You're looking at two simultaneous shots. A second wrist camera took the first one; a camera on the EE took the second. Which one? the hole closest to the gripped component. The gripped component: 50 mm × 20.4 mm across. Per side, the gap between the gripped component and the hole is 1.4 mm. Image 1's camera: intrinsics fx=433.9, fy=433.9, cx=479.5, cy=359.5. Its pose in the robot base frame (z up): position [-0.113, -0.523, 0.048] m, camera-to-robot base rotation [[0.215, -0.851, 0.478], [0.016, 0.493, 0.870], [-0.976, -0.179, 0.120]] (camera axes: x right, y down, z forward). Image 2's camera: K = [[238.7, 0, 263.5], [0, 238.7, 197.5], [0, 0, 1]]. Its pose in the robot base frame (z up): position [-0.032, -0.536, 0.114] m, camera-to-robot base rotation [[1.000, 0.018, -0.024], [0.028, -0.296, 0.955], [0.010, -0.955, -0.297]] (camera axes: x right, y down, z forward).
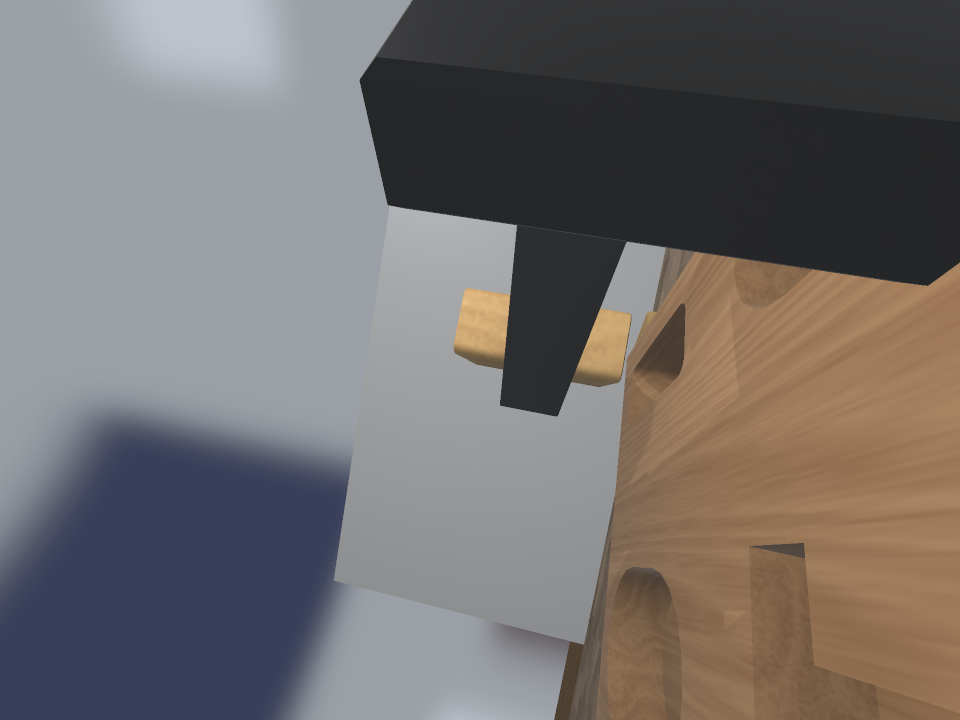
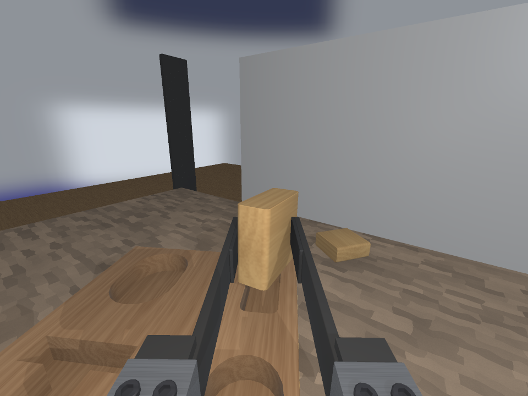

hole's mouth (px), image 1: [653, 370]
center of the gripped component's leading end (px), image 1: [613, 355]
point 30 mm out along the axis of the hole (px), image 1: [561, 354]
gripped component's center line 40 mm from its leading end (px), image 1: [497, 335]
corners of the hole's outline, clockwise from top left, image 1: [685, 296], [683, 370], [628, 427], [632, 370]
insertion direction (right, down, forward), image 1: [0.98, 0.18, -0.12]
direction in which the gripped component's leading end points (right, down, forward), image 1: [0.97, 0.18, -0.16]
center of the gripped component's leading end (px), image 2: [268, 266]
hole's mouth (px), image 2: [263, 283]
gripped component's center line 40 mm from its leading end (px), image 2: [270, 210]
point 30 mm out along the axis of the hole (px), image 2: [263, 244]
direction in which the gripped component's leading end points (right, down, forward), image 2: [-0.03, 0.96, 0.26]
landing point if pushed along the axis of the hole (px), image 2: [268, 283]
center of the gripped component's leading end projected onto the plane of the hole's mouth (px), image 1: [652, 362]

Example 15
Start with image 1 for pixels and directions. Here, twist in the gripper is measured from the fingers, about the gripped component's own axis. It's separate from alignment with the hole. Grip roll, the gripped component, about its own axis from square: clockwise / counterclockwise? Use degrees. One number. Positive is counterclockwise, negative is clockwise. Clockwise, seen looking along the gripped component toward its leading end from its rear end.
-26.1

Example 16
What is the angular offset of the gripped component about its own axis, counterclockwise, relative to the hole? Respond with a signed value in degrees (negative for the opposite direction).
-20.4

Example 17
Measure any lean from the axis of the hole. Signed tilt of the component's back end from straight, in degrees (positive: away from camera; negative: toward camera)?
+2.3°

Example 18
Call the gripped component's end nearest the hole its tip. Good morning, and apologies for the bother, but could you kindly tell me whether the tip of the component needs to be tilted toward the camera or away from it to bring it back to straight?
Away

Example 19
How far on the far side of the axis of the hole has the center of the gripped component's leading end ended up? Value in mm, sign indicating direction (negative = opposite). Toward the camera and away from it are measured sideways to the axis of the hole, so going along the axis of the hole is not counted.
3

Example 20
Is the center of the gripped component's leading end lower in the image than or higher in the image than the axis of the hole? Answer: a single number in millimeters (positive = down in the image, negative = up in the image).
-3

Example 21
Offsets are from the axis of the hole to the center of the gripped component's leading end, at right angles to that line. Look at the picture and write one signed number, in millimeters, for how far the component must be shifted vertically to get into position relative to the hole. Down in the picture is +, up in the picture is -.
+3 mm

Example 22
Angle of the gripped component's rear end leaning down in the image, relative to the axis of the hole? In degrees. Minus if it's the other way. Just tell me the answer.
0.2

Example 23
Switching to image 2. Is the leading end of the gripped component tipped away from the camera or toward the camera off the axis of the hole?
toward

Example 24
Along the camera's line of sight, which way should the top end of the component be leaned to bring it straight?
Toward the camera

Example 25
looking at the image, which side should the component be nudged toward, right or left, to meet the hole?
left

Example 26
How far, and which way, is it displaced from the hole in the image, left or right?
4 mm right
